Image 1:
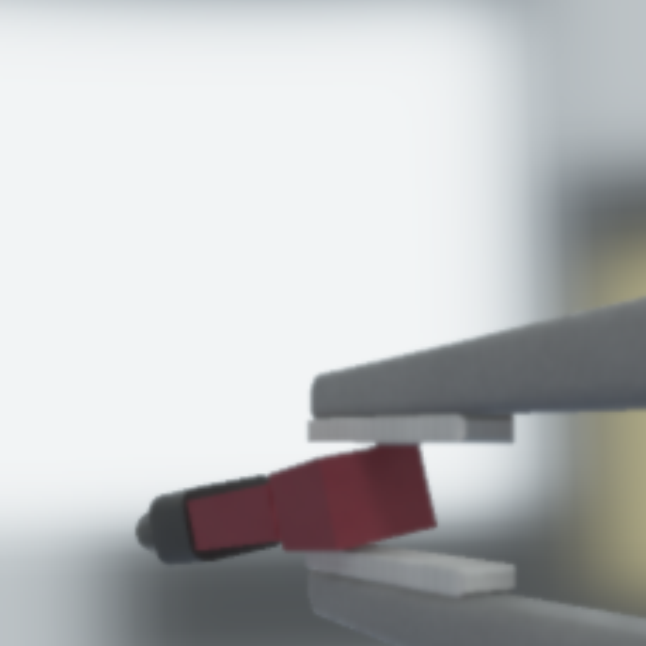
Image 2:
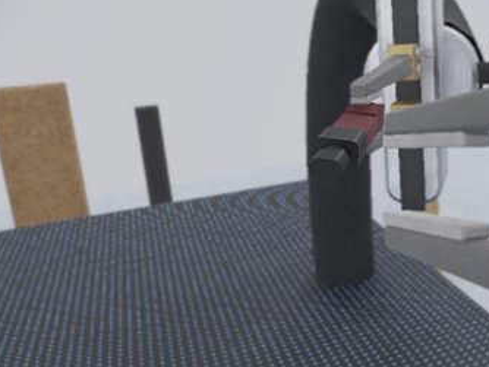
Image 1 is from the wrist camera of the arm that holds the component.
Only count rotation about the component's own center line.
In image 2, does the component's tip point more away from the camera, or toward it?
toward

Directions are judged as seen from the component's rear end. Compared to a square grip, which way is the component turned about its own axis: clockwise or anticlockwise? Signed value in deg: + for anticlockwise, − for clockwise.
9

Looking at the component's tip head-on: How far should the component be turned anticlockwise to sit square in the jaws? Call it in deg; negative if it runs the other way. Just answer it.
9

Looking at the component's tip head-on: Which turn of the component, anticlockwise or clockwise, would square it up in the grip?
anticlockwise

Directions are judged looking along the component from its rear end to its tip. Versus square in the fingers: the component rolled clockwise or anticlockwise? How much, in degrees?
9 degrees anticlockwise
